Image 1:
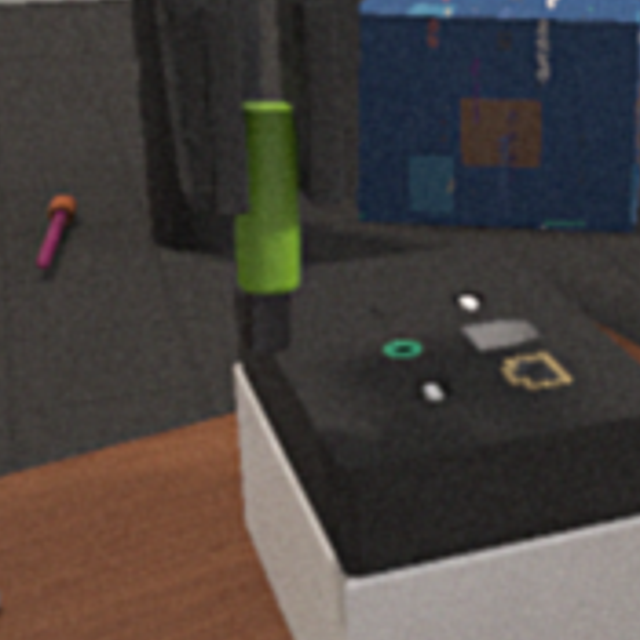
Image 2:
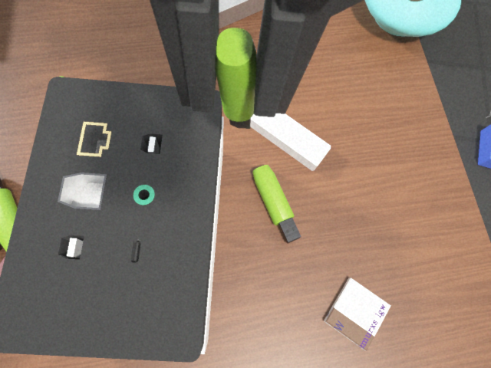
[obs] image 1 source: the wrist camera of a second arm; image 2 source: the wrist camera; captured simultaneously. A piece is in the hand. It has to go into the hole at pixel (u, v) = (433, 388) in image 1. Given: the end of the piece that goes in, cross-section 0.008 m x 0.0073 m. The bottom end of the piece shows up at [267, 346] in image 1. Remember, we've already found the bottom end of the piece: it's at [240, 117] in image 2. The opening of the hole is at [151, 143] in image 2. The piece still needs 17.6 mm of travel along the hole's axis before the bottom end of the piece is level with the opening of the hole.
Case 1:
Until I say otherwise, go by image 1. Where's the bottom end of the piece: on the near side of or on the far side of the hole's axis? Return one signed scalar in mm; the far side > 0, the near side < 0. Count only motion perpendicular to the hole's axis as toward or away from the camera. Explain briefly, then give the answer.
Image 1: lower end at [267, 346], hole at [433, 388]
Image 2: lower end at [240, 117], hole at [151, 143]
Let g be the gap along the axis, d the offset away from image 1's camera, and s the offset to the right in image 1
s ≈ -31.9 mm
In image 1 it looks 9.0 mm out along the axis: 0.9 g + 0.44 d + 0.03 s = 9.0
In image 2 it looks -3.3 mm out along the axis: 0.43 g - 0.66 d + 0.62 s = -3.3
Solving: g = 17.6 mm, d = -13.5 mm
Answer: -13.5
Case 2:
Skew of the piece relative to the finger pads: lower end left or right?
Left
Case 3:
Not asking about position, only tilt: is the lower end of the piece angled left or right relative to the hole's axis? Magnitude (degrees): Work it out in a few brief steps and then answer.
Lower end at [267, 346]
30 mm back along its center line: [266, 190]
If it were straight, that would be at [257, 196]
The difference has a component of 8.1 px right
At about 5.6 px/mm, that's 8.1 / 5.6 = 1.4 mm
Its tail end leans asin(1.4 / 30) = 3° that way, so its lower end points left
Answer: Left, 3°
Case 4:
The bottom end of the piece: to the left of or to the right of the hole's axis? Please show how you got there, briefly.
Lower end at [267, 346], hole at [433, 388]
Gap along the axis ≈ 17.6 mm
Pushed straight in, it lands at [272, 429]
Its miss has a component of 162.4 px left
Scale that way ≈ 5.09 px/mm
Offset = 162.4 / 5.09 = 31.9 mm
Answer: Left
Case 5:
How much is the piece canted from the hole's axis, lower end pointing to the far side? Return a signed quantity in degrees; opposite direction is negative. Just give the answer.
-7
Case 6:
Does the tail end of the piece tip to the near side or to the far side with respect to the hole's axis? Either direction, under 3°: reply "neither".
Far side
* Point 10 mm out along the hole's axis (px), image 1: [432, 344]
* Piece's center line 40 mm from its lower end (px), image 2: [235, 59]
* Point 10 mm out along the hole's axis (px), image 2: [146, 132]
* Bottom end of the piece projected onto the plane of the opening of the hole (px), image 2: [238, 138]
